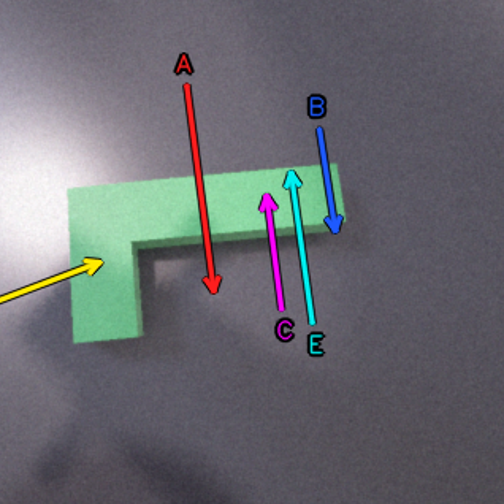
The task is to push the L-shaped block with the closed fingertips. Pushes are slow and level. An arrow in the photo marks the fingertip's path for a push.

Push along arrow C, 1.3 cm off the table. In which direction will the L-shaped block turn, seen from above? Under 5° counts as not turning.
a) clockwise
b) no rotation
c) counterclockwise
c
